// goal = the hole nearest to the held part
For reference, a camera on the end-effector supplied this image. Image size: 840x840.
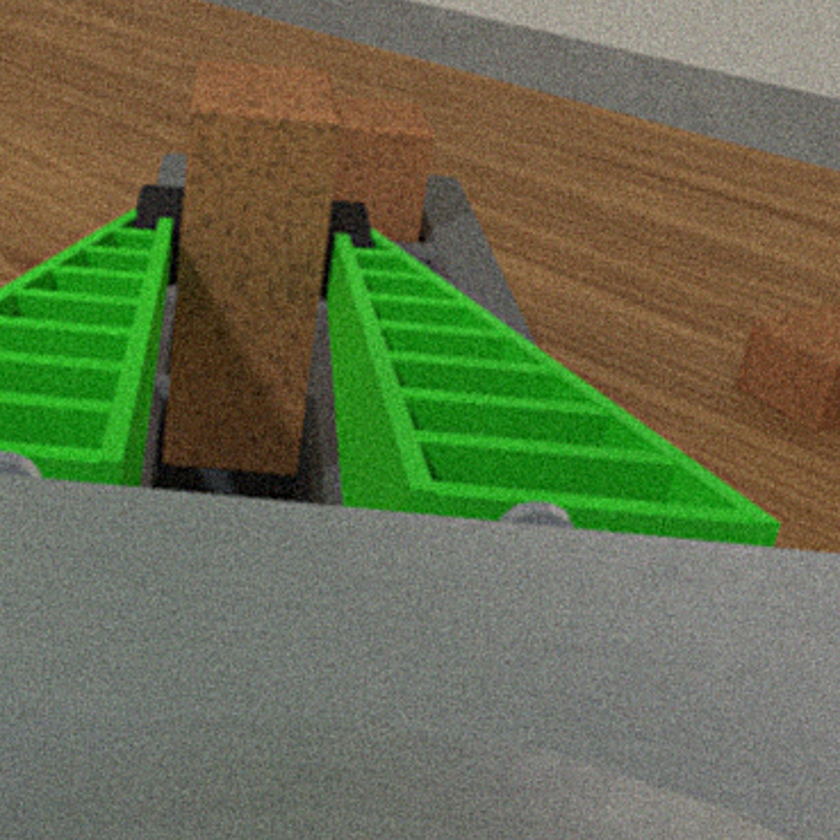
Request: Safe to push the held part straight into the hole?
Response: Yes. It's lined up and straight, so guide it straight in.
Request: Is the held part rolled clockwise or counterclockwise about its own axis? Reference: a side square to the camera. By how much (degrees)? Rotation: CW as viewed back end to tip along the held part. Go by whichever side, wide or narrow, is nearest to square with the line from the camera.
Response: 2 deg counterclockwise
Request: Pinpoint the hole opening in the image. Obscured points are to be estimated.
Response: [233, 440]
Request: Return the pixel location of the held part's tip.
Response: [230, 430]
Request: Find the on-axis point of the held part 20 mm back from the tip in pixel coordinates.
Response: [243, 299]
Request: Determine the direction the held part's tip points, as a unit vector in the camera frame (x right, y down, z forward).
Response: [-0.06, 0.91, 0.40]
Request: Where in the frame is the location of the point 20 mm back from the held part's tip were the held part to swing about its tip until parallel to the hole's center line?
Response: [243, 299]
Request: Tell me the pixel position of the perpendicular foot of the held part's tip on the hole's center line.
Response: [234, 431]
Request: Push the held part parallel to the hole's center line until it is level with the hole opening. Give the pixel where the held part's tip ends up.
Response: [229, 439]
